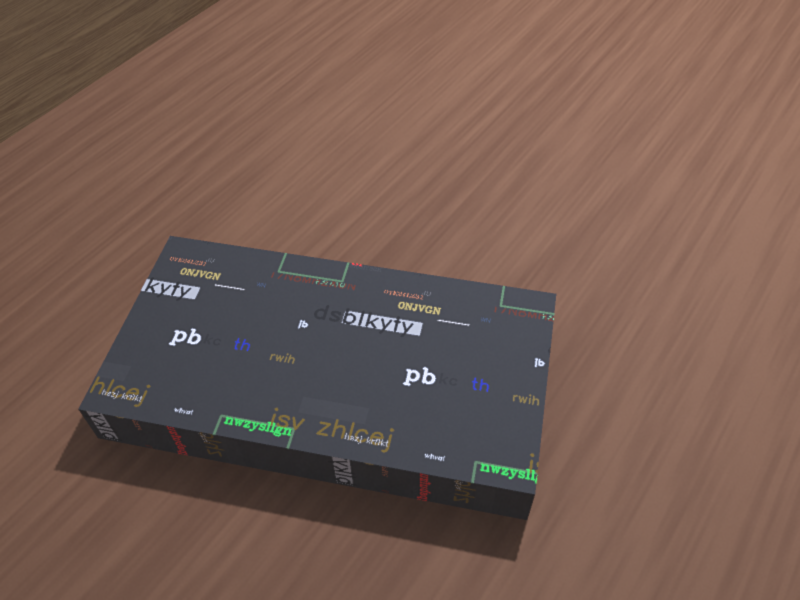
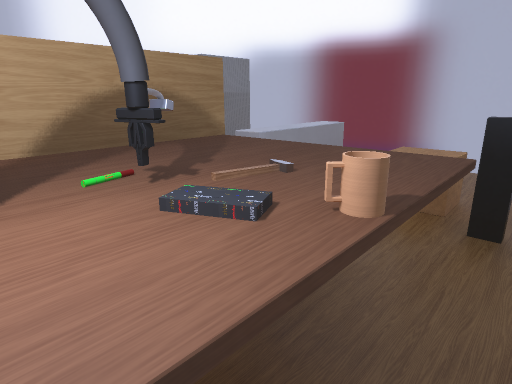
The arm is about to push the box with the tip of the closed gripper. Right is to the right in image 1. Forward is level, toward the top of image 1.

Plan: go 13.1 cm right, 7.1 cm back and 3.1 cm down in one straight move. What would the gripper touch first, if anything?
Nothing
